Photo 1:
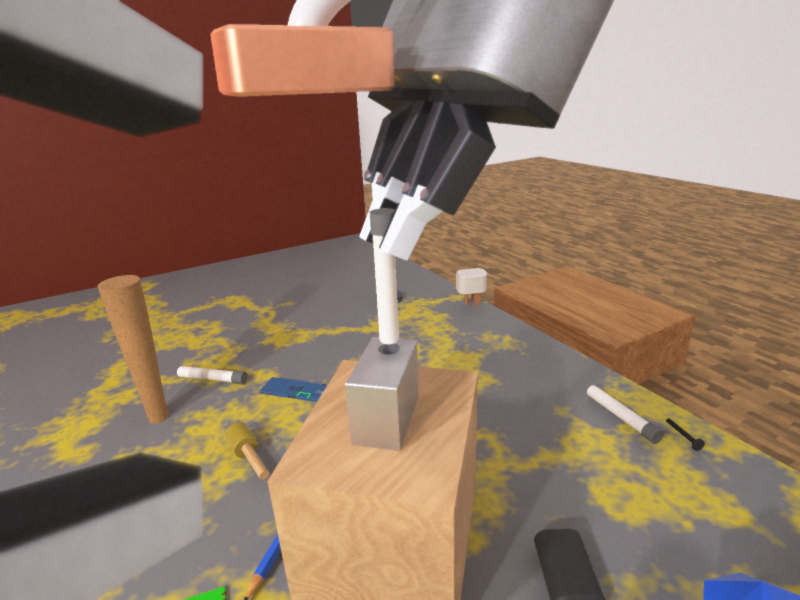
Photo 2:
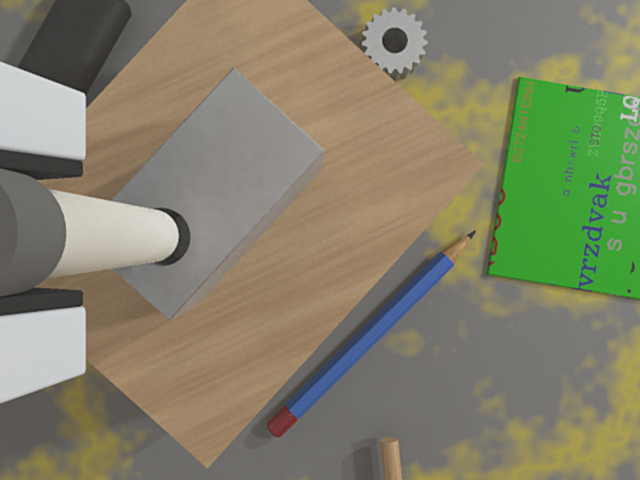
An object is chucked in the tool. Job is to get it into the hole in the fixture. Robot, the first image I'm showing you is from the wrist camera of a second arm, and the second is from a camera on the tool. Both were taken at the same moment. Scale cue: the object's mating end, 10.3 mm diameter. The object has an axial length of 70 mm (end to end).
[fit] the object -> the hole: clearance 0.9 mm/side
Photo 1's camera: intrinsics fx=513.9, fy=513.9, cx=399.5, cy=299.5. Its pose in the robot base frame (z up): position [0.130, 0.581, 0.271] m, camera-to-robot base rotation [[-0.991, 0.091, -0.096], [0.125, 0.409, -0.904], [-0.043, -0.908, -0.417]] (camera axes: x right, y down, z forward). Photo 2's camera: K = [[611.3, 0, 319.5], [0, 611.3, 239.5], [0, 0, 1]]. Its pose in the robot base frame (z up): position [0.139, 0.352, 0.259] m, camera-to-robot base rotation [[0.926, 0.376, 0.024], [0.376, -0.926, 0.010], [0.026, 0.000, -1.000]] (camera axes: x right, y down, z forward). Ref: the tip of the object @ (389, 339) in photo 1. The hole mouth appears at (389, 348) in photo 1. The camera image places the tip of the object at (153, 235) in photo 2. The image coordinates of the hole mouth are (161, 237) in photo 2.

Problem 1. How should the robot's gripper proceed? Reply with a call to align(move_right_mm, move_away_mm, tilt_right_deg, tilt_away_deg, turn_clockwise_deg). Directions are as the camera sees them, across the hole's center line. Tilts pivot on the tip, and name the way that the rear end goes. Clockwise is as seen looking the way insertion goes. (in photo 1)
align(-0.3, 0.0, 0, 0, 0)
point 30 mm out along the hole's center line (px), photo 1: (386, 297)
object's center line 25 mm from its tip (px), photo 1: (387, 297)
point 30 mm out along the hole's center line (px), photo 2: (116, 236)
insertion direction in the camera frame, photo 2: [-0.03, 0.00, 1.00]
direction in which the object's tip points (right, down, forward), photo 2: [-0.02, 0.00, 1.00]
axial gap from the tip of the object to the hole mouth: 5 mm
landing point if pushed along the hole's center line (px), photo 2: (159, 236)
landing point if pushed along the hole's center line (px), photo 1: (390, 348)

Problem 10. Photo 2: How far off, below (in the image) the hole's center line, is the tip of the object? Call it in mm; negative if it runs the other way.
0
